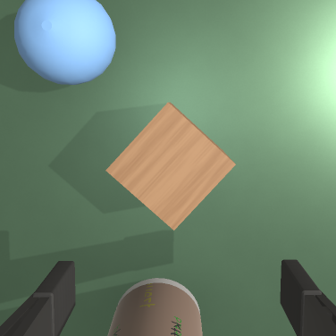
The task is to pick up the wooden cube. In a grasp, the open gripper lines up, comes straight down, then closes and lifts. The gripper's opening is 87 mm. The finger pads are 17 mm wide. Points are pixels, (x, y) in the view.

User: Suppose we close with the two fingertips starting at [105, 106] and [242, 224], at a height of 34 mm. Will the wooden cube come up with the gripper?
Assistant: Yes
